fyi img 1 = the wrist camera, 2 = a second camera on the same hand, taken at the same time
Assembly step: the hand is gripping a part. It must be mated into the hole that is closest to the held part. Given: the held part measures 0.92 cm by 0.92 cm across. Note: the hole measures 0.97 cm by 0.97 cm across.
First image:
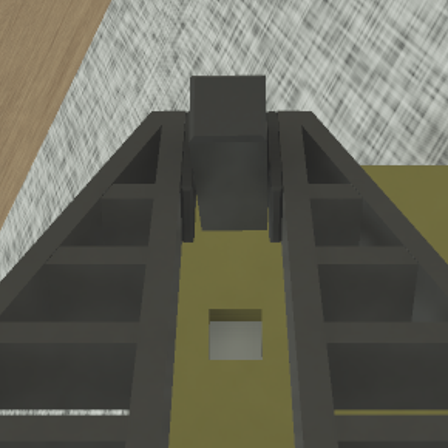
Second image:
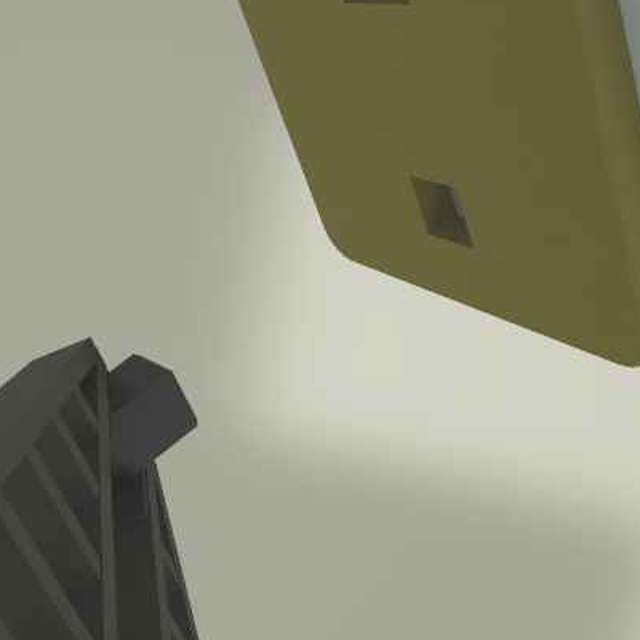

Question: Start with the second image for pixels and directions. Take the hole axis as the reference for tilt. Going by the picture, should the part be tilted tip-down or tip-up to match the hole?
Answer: tip-down

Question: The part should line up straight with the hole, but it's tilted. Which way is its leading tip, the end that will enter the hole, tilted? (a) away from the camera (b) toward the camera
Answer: a
